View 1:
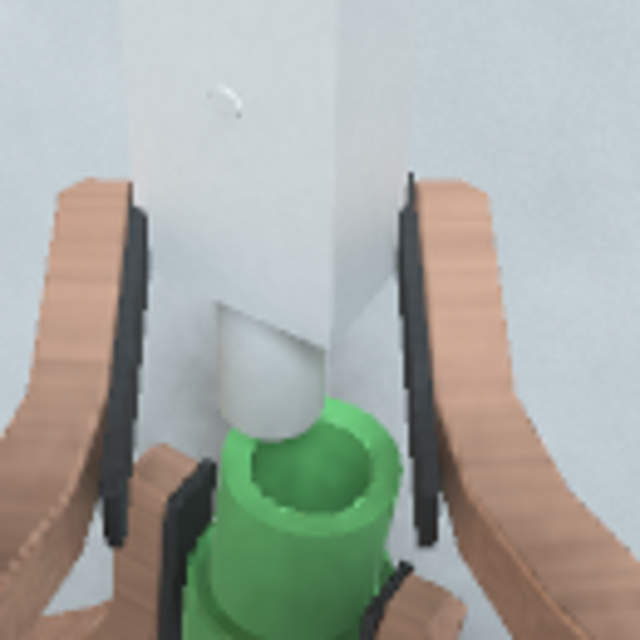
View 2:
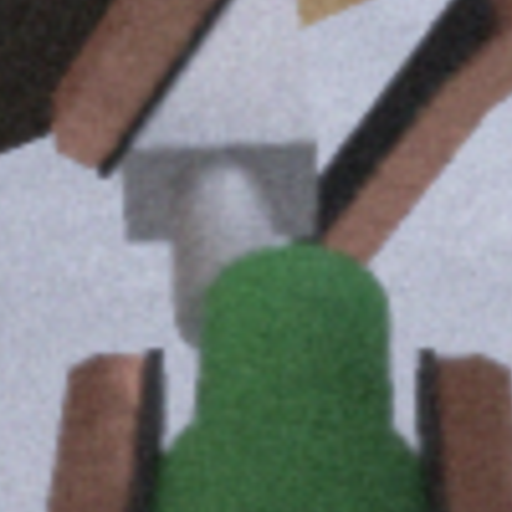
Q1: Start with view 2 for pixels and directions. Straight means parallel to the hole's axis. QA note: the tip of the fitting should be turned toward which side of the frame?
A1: Left

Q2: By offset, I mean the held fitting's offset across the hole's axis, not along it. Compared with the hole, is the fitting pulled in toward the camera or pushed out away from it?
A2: Pushed out

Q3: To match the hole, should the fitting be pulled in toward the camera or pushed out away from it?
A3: Pulled in

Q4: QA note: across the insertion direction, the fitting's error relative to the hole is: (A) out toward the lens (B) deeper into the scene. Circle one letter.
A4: B

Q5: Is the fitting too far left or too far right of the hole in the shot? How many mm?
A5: Left, 4 mm
